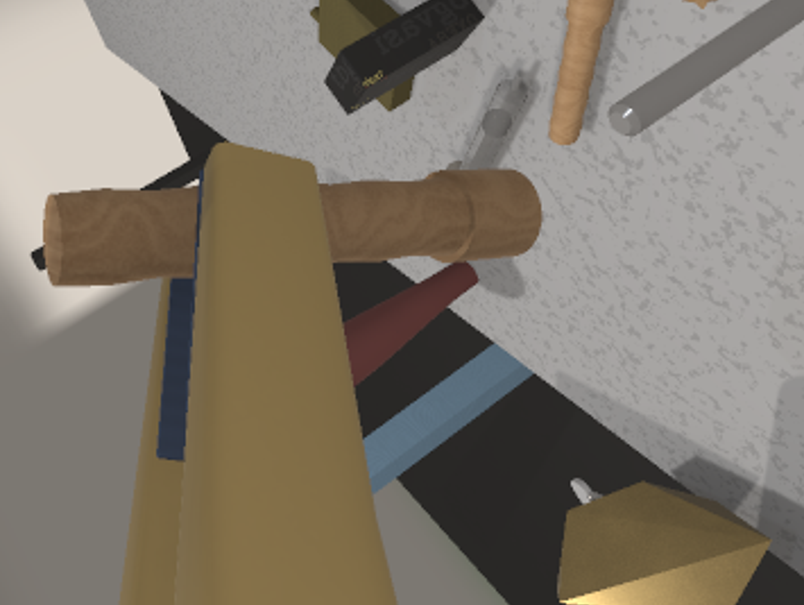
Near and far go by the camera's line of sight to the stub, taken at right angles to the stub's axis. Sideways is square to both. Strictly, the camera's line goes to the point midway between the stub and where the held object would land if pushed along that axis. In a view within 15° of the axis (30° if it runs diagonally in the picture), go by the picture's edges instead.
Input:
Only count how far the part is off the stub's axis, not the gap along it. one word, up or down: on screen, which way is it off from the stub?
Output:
down

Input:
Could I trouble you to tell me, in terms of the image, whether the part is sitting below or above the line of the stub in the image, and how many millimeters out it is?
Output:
Below, 1.8 mm

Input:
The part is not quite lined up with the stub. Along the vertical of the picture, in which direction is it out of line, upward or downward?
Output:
Downward

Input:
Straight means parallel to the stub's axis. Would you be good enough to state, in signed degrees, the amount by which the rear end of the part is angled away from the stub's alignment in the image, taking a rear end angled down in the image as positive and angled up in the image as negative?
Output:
-22°

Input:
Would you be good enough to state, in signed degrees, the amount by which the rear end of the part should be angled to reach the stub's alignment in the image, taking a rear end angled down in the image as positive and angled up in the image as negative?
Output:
+22°

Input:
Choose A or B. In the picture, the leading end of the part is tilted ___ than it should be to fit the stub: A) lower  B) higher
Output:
A

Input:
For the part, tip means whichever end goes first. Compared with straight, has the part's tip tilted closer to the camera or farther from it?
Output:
Farther from the camera.

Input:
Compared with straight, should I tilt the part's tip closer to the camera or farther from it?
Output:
Closer to the camera.

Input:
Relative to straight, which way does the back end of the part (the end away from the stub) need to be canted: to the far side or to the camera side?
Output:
Far side
